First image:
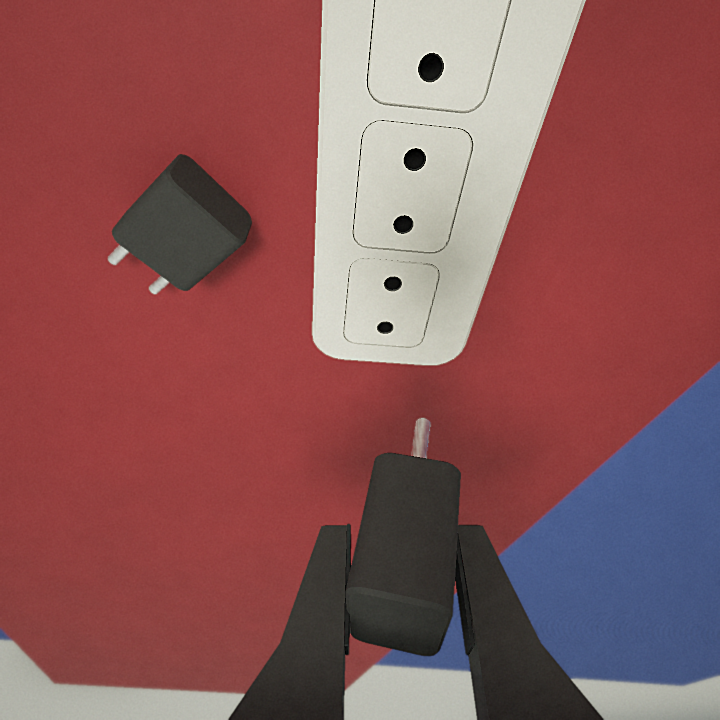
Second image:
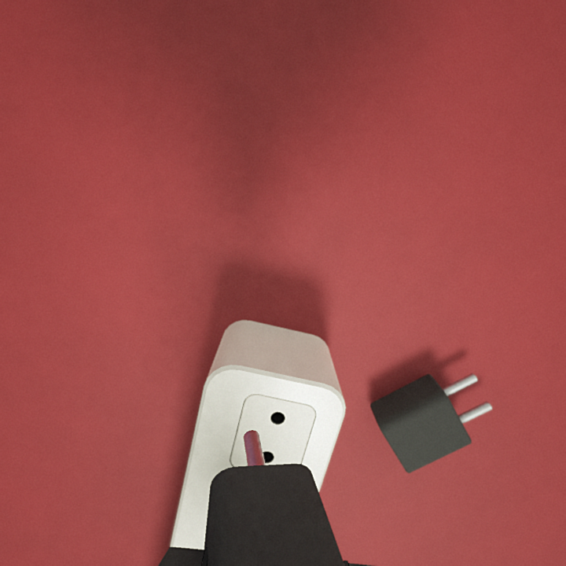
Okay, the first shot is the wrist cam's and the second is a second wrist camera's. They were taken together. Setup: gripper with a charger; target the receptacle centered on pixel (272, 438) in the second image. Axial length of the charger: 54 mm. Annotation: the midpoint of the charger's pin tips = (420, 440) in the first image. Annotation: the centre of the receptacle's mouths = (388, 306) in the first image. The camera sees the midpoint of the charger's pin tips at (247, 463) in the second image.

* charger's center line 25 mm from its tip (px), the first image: (410, 512)
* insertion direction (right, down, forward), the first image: [0.00, -0.70, 0.71]
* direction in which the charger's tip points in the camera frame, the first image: [0.20, -0.67, 0.71]
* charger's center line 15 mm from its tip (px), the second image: (254, 511)
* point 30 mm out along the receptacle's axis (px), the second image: (270, 500)
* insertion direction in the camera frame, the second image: [-0.01, -0.26, 0.97]
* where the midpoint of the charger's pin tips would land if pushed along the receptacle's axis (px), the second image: (256, 387)
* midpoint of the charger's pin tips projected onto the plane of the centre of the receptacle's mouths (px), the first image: (411, 353)
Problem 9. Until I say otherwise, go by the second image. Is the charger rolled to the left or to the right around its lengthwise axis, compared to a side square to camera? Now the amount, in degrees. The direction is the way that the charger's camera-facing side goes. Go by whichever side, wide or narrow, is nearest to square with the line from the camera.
13° right
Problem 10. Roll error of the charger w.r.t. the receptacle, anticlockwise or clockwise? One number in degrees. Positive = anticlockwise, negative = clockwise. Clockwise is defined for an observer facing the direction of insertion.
6
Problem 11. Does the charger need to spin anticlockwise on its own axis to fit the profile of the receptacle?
no
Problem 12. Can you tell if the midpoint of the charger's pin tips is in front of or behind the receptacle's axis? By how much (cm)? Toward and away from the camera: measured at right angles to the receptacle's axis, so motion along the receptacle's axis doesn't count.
2.28 cm in front
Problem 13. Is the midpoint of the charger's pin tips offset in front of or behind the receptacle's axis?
in front
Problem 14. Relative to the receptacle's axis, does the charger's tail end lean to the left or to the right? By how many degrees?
11° right
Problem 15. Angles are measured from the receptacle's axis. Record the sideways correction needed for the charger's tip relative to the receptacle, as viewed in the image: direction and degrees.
Right, 11°
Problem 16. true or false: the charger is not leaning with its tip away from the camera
true
